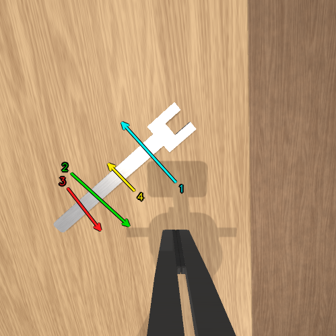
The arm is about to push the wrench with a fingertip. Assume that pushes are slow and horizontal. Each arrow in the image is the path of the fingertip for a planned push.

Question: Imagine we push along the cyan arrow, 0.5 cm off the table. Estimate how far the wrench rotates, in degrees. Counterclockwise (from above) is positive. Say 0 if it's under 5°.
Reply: 28
